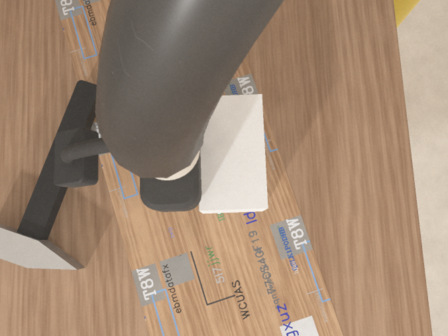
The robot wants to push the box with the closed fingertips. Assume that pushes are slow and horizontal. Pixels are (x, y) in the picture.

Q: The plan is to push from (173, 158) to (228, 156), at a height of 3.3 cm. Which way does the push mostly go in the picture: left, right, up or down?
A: right

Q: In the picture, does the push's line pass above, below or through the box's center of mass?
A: Through it

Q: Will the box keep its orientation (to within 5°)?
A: Yes
